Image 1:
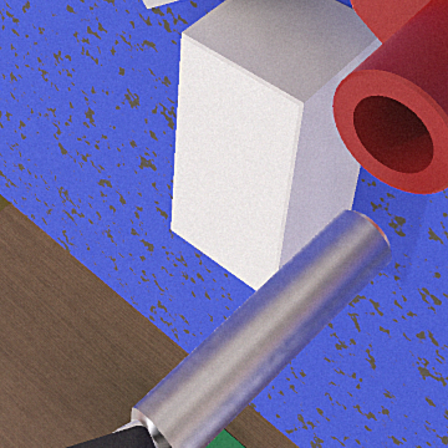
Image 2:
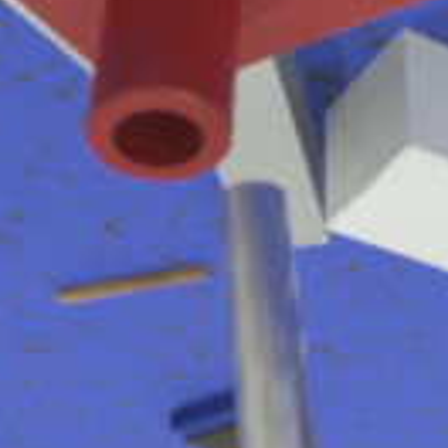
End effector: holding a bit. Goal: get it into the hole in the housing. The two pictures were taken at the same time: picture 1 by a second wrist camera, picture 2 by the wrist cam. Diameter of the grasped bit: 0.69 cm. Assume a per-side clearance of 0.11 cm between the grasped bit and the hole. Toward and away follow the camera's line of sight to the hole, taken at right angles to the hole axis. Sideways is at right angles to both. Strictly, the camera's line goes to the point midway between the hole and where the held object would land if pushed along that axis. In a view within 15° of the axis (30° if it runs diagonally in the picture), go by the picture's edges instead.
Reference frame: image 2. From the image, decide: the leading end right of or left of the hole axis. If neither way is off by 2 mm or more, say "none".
Right
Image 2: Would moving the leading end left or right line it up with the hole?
Left
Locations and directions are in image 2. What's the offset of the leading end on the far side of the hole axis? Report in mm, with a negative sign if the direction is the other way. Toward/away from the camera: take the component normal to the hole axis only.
+1.8
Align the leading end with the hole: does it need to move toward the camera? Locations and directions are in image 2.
Yes
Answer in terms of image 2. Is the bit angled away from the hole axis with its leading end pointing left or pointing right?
Left
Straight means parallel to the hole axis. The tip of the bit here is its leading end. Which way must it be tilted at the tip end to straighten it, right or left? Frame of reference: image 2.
right
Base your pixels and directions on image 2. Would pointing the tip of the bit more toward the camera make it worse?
Yes
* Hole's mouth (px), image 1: [392, 134]
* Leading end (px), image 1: [369, 232]
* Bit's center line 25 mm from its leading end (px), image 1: [194, 402]
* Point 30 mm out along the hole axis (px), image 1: [205, 323]
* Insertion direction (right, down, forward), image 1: [0.68, -0.44, 0.59]
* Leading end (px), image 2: [251, 192]
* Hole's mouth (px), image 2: [158, 139]
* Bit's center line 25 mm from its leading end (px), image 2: [276, 436]
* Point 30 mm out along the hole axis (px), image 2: [134, 409]
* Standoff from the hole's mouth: 4.7 mm
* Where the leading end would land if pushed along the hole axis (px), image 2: [252, 156]
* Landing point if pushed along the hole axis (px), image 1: [393, 206]
